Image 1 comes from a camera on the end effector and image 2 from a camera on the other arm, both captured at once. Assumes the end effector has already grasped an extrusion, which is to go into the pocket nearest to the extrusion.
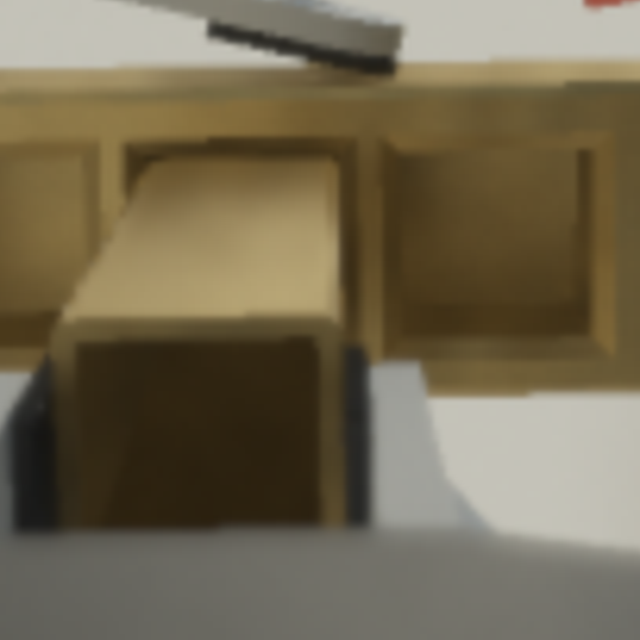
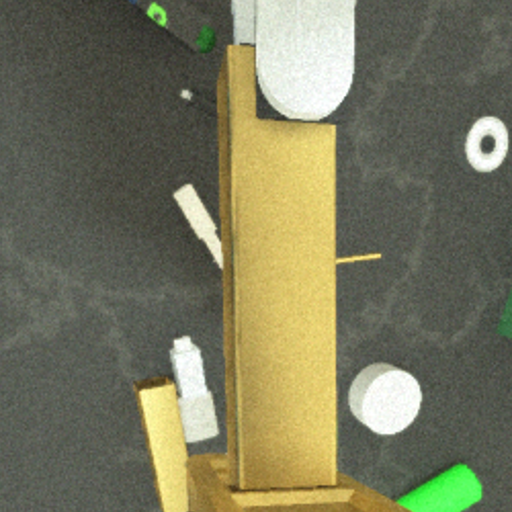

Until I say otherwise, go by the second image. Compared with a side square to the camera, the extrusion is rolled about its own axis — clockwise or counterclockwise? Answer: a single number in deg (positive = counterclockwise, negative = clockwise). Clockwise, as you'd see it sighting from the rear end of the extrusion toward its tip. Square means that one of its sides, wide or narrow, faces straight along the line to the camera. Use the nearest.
10
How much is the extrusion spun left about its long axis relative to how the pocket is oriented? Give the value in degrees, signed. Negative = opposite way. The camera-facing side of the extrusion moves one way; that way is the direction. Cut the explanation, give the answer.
0
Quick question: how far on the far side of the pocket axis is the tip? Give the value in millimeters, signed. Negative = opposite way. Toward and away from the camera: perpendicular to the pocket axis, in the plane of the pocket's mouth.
0.1
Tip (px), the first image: [243, 252]
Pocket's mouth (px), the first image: [243, 252]
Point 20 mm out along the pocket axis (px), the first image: [234, 290]
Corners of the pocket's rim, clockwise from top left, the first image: [141, 158], [338, 155], [342, 345], [149, 348]
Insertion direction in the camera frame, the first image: [-0.02, -0.22, 0.98]
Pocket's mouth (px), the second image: [280, 480]
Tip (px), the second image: [280, 479]
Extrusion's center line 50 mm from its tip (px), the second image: [276, 230]
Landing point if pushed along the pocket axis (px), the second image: [280, 480]
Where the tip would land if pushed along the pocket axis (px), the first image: [243, 252]
